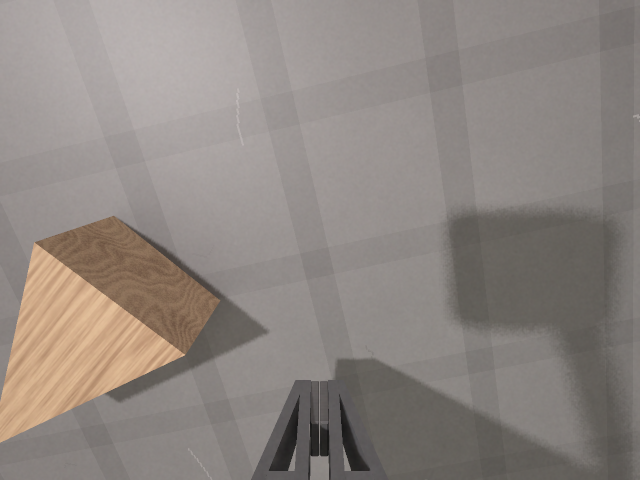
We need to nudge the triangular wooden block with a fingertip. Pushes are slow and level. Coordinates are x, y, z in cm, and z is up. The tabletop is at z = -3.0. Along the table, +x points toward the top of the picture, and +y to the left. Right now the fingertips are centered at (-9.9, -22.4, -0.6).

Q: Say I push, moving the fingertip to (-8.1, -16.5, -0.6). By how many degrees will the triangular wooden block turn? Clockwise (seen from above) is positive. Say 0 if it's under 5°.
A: -18

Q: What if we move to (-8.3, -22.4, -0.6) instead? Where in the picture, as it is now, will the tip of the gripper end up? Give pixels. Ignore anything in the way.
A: (319, 349)
